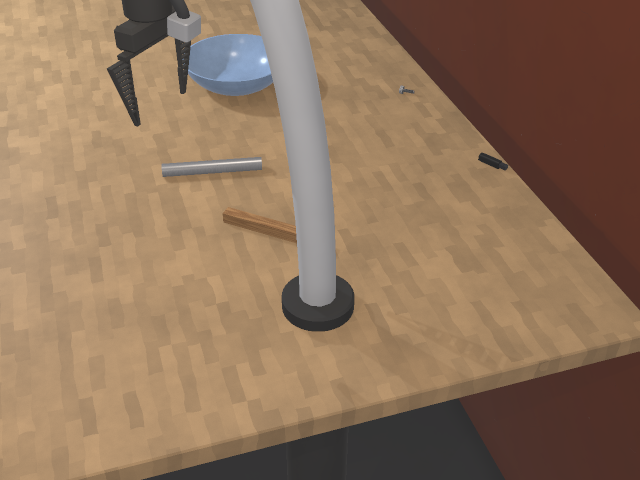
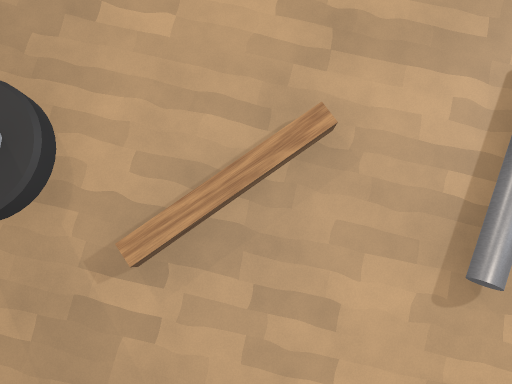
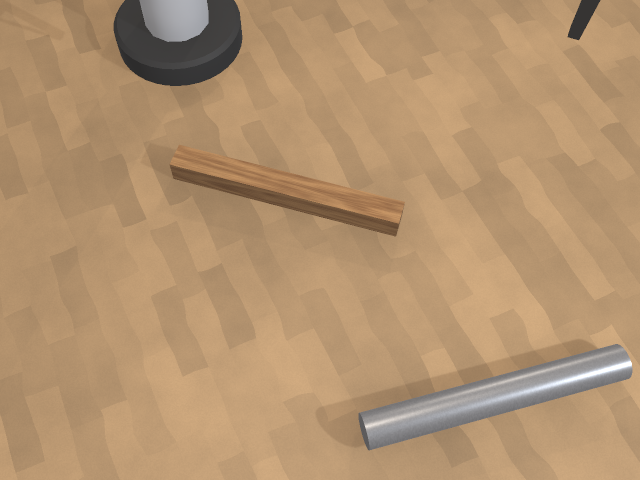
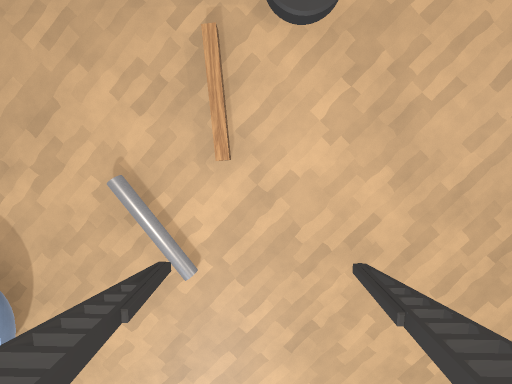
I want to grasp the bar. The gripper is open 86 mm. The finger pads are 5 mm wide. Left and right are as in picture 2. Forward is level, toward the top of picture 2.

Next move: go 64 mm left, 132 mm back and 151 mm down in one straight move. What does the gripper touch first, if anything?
Nothing
